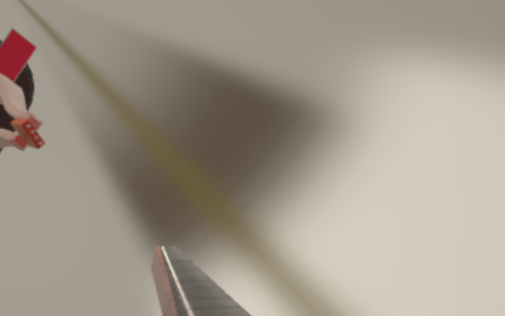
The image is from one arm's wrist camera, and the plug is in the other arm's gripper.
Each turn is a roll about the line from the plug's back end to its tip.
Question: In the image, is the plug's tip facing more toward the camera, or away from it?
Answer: toward

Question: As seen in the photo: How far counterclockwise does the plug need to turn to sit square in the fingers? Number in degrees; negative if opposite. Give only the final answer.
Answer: 19

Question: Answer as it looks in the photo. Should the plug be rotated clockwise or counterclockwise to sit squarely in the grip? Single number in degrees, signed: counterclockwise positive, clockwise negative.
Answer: 19
